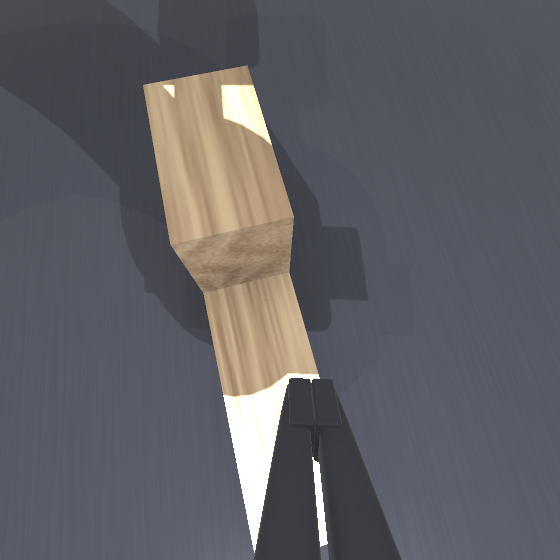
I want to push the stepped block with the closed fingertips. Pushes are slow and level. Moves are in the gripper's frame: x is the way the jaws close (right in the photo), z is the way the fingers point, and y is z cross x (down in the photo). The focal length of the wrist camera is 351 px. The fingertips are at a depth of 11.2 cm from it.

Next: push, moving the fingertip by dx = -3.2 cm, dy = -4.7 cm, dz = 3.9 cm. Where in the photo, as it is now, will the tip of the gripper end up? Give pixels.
(226, 223)

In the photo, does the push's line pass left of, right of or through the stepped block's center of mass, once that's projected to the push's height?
Through it

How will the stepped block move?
It slides along with almost no turn.

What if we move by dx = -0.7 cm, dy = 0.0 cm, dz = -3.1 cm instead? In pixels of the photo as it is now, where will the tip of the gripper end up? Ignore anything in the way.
(287, 481)

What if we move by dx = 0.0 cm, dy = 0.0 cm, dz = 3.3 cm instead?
(304, 343)
